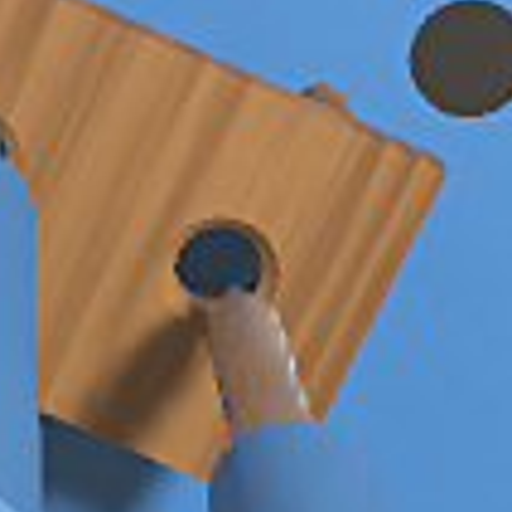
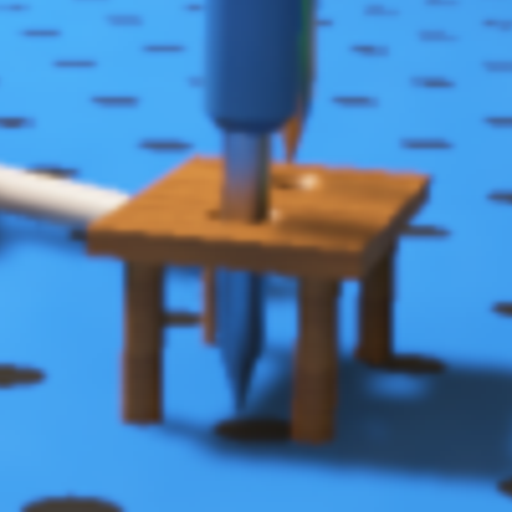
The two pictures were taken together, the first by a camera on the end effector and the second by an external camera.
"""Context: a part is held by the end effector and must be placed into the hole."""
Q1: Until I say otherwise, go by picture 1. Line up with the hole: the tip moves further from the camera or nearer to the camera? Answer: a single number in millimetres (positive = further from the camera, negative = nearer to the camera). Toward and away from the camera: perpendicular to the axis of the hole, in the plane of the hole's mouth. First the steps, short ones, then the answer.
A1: Picture 1: tip at (231, 290), hole at (219, 274)
Picture 2: tip at (290, 162), hole at (287, 181)
Let g be the gap along the axis, d the offset away from picture 1's camera, and s the offset to the right in picture 1
s ≈ 0.7 mm
In picture 1 it looks 1.3 mm out along the axis: 0.37 g + 0.93 d = 1.3
In picture 2 it looks 2.4 mm out along the axis: 0.98 g + 0.08 d + 0.17 s = 2.4
Solving: g = 2.3 mm, d = 0.5 mm
So: -0.5
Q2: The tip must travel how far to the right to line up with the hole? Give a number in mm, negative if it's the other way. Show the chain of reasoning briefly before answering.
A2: Tip at (231, 290), hole at (219, 274)
Gap along the axis ≈ 2.2 mm
Pushed straight in, it lands at (229, 279)
Its miss has a component of 8.5 px to the right
Scale that way ≈ 12.57 px/mm
Offset = 8.5 / 12.57 = 0.7 mm
So: -0.7
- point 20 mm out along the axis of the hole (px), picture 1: (241, 379)
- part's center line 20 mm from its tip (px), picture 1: (262, 397)
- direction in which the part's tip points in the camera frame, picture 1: [-0.04, -0.18, 0.98]
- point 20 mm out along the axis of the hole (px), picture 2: (294, 22)
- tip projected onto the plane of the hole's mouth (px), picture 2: (289, 180)
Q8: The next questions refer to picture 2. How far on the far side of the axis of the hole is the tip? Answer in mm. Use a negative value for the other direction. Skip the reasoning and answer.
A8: 0.8
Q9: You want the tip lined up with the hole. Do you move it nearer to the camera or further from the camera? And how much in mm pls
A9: 0.8 mm nearer
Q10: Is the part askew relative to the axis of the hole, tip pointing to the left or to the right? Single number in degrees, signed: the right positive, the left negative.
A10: 0
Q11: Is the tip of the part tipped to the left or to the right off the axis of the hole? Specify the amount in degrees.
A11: 0 degrees
